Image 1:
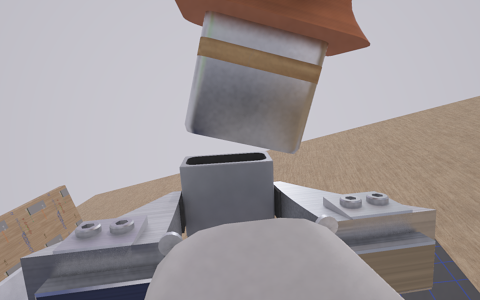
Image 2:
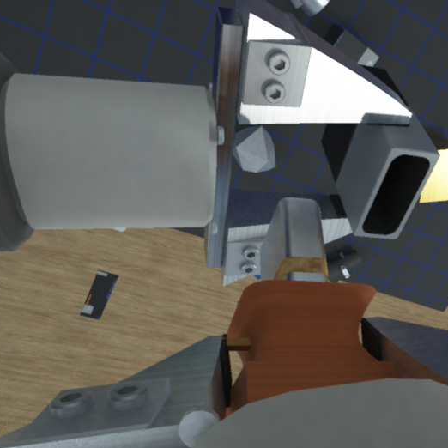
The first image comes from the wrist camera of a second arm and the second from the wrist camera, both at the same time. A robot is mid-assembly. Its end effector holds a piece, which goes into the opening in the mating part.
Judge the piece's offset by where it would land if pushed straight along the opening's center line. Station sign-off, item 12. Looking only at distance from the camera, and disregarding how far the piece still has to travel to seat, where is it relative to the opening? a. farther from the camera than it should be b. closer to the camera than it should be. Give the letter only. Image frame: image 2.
b
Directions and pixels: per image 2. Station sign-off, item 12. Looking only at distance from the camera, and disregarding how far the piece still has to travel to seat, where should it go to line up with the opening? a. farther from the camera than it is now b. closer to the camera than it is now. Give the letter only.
a
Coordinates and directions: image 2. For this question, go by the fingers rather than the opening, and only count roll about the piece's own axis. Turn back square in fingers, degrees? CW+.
-13°
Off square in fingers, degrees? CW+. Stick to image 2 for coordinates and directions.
+13°
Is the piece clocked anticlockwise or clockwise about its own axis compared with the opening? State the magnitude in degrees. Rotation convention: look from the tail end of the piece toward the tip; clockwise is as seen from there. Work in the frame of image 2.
Anticlockwise, 1 degree
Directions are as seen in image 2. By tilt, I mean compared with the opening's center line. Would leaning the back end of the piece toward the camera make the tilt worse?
No
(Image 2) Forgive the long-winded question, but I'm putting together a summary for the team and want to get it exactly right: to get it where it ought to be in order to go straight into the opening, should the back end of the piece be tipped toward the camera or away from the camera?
Toward
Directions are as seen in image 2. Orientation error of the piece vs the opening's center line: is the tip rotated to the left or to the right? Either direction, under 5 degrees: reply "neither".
Right
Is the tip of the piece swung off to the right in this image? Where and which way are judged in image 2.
Yes.
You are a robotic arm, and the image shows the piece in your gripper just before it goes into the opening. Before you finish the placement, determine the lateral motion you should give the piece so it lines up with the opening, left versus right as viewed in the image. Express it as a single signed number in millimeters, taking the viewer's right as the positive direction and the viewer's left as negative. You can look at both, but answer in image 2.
+34 mm
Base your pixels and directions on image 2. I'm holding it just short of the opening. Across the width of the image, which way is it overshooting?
To the left.
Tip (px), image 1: (240, 139)
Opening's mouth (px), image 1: (226, 158)
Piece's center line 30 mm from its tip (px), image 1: (267, 24)
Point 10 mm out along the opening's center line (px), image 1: (224, 134)
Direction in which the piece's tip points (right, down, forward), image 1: [-0.22, 0.95, 0.21]
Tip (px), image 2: (287, 227)
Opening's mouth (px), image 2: (394, 197)
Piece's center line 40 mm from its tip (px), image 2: (297, 361)
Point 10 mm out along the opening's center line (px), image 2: (403, 217)
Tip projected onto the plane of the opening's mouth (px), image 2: (280, 196)
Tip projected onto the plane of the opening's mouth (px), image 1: (243, 190)
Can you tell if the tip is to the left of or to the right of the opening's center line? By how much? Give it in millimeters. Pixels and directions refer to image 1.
Right, 5 mm
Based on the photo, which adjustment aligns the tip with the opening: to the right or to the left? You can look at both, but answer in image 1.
Left
